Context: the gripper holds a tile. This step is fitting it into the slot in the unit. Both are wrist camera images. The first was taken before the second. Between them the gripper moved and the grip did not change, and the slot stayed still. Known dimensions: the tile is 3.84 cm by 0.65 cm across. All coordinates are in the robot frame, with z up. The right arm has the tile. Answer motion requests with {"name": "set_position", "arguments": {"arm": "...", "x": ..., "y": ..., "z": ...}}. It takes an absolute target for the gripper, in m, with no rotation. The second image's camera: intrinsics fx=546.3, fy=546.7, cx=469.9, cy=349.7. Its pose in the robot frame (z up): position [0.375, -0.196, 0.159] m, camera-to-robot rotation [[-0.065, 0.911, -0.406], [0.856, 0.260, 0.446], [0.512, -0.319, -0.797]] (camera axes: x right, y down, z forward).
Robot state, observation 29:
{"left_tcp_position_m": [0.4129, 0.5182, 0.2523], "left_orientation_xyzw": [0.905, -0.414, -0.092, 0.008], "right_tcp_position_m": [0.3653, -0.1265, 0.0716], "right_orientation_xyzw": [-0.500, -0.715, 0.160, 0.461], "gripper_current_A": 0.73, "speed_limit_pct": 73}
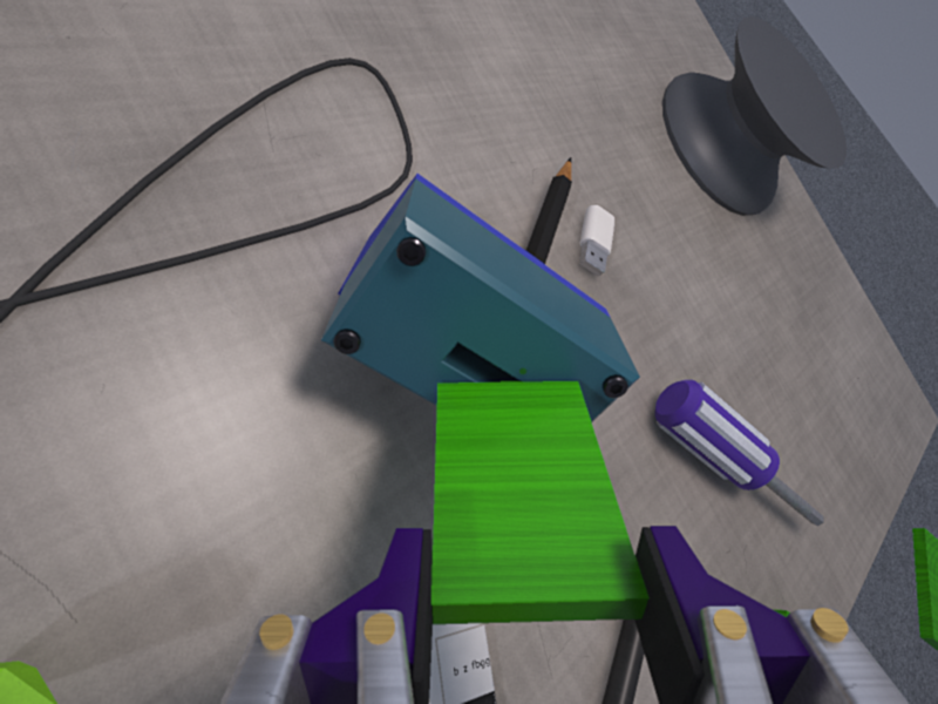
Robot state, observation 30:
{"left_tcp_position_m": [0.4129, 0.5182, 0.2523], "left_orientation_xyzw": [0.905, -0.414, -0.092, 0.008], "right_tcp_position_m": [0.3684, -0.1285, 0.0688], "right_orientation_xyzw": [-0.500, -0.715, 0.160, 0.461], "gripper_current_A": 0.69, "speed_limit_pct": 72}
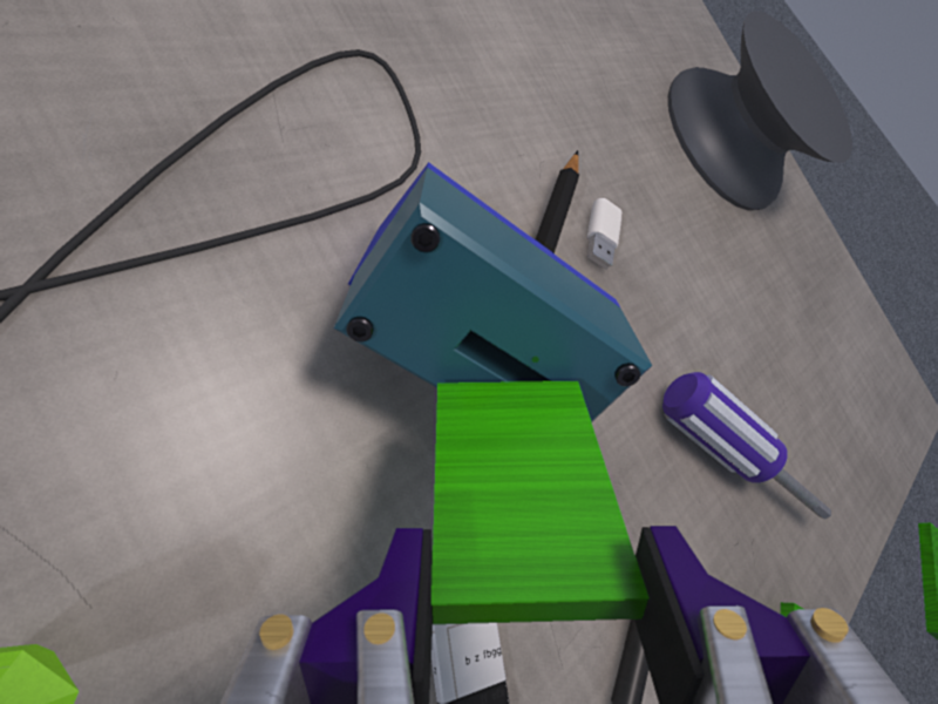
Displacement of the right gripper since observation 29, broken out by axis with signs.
[0.0031, -0.0020, -0.0028]
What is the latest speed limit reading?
72%
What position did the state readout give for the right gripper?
[0.3684, -0.1285, 0.0688]
